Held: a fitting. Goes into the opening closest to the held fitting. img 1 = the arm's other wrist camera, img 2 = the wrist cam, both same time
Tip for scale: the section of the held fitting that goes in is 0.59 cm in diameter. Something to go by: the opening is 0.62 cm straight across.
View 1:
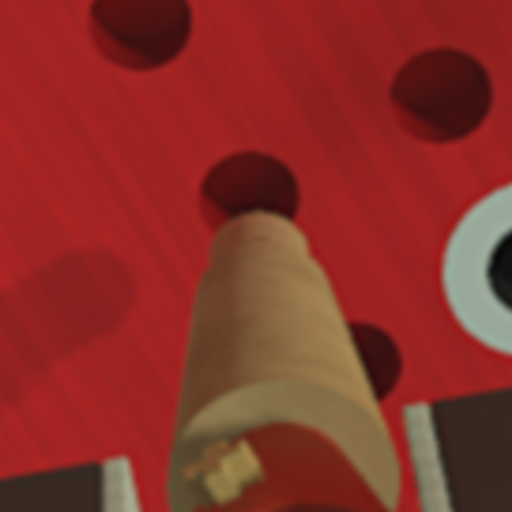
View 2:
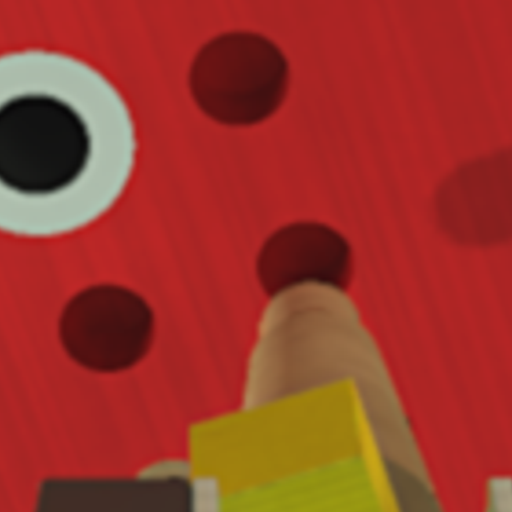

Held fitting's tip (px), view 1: [257, 257]
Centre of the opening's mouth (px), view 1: [249, 198]
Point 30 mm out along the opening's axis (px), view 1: [274, 430]
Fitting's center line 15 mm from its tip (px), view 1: [270, 375]
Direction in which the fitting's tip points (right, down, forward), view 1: [0.00, -0.39, 0.92]
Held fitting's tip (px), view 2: [310, 326]
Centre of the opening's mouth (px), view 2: [305, 266]
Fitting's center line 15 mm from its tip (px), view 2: [323, 441]
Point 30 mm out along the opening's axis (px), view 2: [332, 493]
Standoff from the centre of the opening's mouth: 8.9 mm
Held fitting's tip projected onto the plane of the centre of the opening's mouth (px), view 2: [303, 267]
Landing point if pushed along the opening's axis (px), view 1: [250, 197]
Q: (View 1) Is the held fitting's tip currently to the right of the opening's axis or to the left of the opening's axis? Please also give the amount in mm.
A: 0.1 mm right
